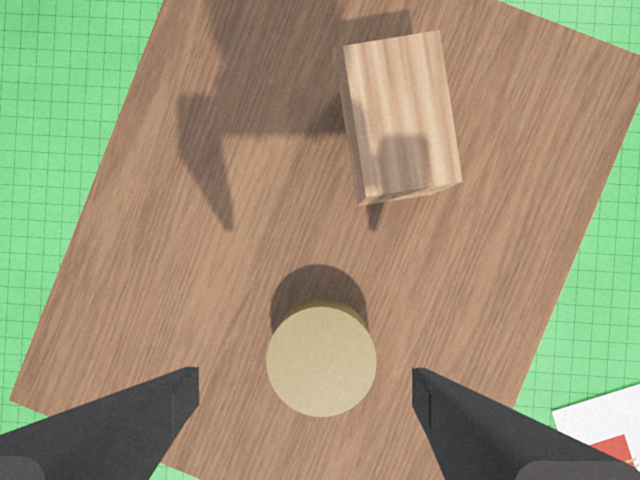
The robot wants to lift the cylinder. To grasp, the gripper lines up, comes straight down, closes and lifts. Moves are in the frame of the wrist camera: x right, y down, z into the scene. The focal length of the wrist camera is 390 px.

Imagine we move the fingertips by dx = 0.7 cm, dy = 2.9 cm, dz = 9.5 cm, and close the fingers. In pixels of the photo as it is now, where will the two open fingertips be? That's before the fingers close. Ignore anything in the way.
[255, 376] and [388, 376]

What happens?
It's held firmly, and lifts cleanly.

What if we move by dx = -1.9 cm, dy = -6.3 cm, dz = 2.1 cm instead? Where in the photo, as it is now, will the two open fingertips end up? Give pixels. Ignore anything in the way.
[171, 234] and [358, 233]

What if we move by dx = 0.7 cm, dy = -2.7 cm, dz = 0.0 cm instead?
[217, 319] and [430, 319]

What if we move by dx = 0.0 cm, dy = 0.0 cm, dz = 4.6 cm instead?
[226, 353] and [391, 353]
